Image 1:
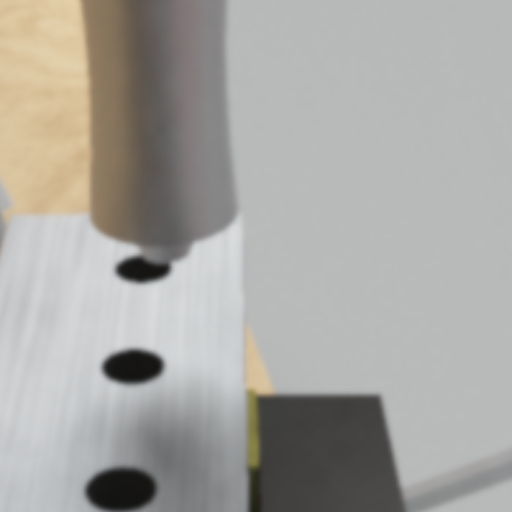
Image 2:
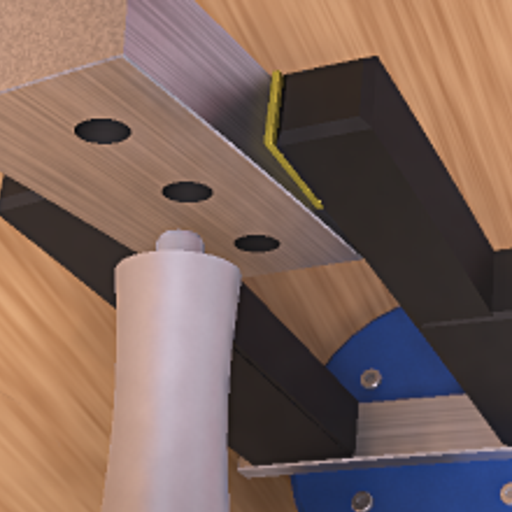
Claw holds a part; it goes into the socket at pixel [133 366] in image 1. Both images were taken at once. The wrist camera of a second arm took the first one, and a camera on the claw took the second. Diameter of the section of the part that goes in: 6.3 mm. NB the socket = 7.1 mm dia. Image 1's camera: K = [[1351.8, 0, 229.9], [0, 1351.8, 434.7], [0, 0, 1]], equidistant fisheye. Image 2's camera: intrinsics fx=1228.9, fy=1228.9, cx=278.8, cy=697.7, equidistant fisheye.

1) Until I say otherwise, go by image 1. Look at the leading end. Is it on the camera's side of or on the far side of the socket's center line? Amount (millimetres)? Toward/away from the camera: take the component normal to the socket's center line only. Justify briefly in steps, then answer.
Image 1: leading end at (166, 251), socket at (133, 366)
Image 2: leading end at (180, 237), socket at (187, 192)
Let g be the gap along the axis, d the offset away from image 1's camera, and s the offset to the right in image 1
s ≈ 4.1 mm
In image 1 it looks 12.4 mm out along the axis: 0.82 g + 0.57 d - 0.01 s = 12.4
In image 2 it looks 6.0 mm out along the axis: 0.91 g - 0.34 d - 0.24 s = 6.0
Solving: g = 10.3 mm, d = 7.0 mm
Answer: Far side, 7.0 mm
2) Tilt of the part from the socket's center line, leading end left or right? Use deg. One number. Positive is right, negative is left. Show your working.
Leading end at (166, 251)
20 mm back along its center line: (157, 82)
If it were straight, that would be at (161, 83)
The difference has a component of 3.5 px left
At about 9.78 px/mm, that's 3.5 / 9.78 = 0.4 mm
Its rear end leans asin(0.4 / 20) = 1° that way, so its leading end points right
Answer: 1
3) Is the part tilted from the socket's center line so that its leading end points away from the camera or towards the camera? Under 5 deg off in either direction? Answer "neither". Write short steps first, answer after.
If it were straight, the part would be seen about 60° from end-on
It's seen about 61° from end-on
Its rear end leans 61 - 60 = 1° away from the camera, so its leading end points towards the camera
Answer: neither
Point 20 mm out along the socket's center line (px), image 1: (125, 204)
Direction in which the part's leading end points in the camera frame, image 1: [0.02, 0.80, 0.60]
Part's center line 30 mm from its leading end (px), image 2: (167, 461)
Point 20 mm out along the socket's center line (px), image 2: (182, 327)
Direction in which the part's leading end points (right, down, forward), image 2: [0.04, -1.00, 0.02]
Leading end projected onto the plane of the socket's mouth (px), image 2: (183, 167)
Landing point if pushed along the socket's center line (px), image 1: (168, 330)
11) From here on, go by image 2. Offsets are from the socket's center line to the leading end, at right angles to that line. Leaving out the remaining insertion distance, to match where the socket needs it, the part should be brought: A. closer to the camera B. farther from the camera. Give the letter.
B
